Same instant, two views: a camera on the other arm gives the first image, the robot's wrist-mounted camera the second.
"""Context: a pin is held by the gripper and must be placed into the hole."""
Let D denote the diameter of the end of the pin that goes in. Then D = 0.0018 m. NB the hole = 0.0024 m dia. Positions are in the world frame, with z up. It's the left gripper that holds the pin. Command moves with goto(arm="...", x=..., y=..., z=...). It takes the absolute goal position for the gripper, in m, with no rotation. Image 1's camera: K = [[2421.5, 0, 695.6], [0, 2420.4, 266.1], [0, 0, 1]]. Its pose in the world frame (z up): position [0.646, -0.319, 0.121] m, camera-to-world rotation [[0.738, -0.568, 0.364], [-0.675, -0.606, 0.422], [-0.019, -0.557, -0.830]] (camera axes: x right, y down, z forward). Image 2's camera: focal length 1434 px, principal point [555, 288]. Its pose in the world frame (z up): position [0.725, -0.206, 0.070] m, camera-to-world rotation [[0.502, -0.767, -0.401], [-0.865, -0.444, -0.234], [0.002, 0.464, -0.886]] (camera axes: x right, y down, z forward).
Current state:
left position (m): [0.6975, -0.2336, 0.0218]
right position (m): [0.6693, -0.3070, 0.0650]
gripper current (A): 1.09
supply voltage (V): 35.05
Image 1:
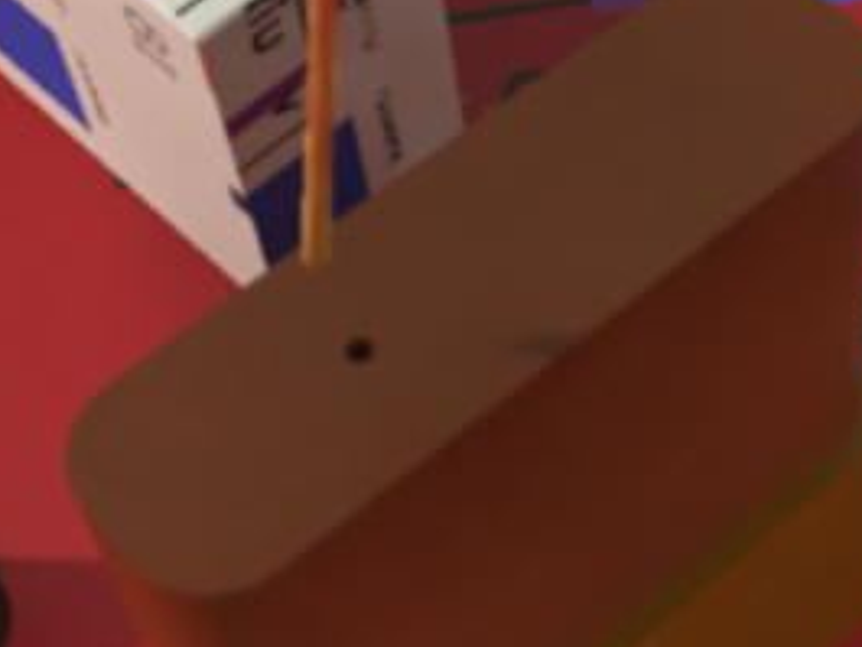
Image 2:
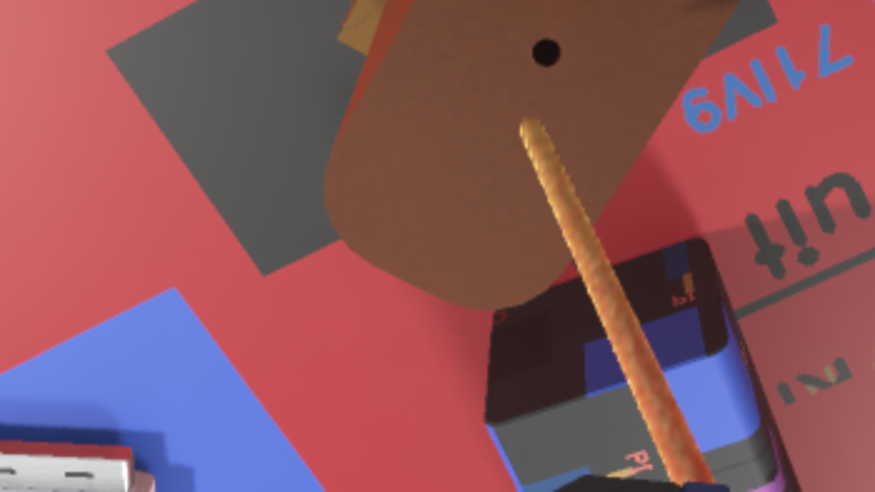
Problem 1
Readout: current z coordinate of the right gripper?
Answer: 0.0650 m
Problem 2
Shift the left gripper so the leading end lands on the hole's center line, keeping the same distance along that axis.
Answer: goto(arm="left", x=0.6991, y=-0.2344, z=0.0218)
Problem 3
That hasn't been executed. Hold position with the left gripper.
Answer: goto(arm="left", x=0.6975, y=-0.2336, z=0.0218)
